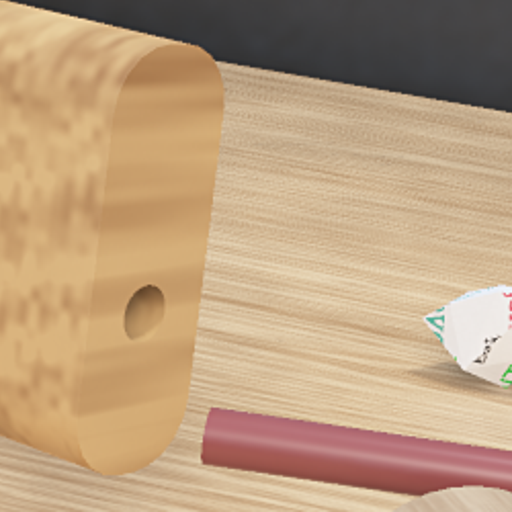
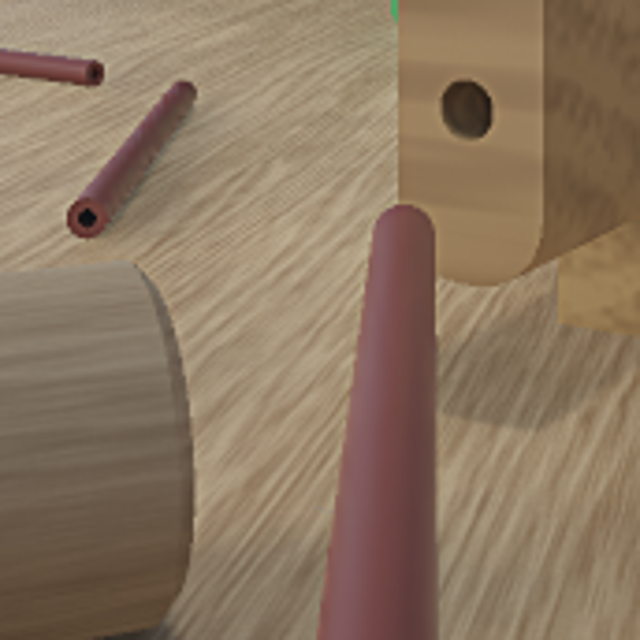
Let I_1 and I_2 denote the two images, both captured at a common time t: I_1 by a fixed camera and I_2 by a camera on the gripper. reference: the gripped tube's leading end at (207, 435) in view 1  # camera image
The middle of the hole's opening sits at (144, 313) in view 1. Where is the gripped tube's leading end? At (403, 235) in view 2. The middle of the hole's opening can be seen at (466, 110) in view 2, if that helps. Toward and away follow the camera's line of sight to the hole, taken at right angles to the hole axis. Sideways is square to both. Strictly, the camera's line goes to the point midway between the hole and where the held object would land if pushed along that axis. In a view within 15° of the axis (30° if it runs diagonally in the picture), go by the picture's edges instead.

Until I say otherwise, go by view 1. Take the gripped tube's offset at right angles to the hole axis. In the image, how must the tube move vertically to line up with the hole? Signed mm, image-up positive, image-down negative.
+11.2 mm
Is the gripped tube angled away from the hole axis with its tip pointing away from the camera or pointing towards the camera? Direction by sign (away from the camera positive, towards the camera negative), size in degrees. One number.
-30
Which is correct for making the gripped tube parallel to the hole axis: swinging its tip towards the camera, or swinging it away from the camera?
away
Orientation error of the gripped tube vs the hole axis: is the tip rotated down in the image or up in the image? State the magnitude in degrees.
down, 10°
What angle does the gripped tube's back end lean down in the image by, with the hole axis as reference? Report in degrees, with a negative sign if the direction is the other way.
-10
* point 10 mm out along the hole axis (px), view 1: (205, 333)
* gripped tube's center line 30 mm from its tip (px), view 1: (457, 472)
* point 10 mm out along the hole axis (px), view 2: (421, 124)
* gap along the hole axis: 12.8 mm
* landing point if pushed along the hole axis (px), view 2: (463, 211)
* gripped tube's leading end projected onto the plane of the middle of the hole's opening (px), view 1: (130, 408)
